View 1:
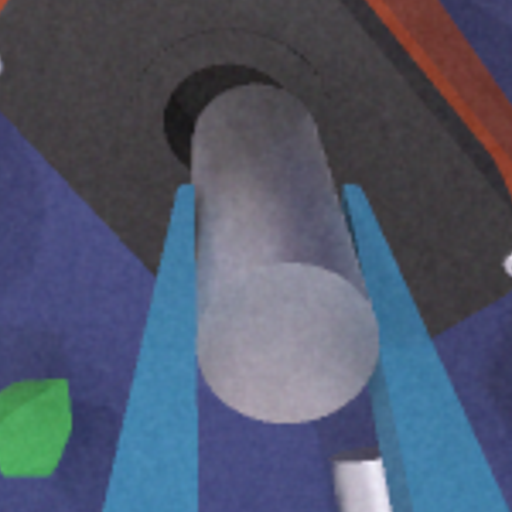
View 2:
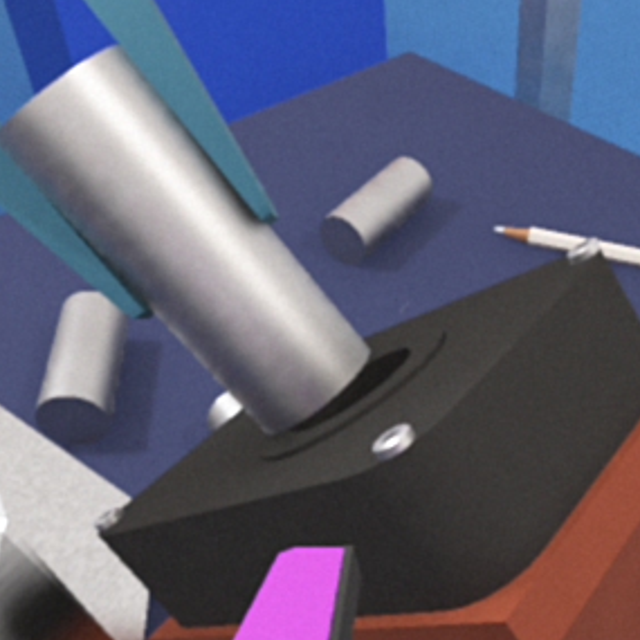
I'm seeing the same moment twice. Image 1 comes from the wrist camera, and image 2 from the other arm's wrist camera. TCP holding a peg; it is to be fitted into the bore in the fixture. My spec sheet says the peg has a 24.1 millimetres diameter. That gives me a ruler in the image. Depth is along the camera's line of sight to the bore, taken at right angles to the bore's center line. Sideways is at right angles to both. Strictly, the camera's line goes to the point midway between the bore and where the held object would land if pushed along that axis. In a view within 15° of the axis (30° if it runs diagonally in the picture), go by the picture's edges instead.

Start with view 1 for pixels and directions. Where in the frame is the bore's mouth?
(229, 124)

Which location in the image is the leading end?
(255, 142)

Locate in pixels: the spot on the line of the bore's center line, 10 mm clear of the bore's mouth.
(228, 150)

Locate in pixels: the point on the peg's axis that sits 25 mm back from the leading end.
(265, 208)

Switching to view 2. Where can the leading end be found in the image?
(317, 389)

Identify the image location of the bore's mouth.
(350, 389)

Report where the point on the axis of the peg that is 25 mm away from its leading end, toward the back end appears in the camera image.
(220, 278)

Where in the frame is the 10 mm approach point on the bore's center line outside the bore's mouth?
(317, 343)

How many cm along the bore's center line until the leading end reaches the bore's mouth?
0.3 cm

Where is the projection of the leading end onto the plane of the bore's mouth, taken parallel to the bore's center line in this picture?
(326, 402)

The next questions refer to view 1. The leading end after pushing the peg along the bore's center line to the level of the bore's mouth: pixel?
(255, 134)

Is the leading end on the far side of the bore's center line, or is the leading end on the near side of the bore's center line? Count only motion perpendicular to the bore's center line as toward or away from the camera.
far side

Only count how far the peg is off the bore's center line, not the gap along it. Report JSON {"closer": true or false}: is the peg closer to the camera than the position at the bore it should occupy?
{"closer": false}

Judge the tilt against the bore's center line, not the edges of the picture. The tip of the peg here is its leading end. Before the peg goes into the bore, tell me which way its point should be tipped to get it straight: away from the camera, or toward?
Toward

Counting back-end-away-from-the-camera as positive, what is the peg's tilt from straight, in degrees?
-4 degrees

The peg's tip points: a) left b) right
a

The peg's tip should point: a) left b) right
b

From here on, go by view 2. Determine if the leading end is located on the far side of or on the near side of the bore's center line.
far side

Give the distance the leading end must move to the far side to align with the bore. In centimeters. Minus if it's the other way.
-0.2
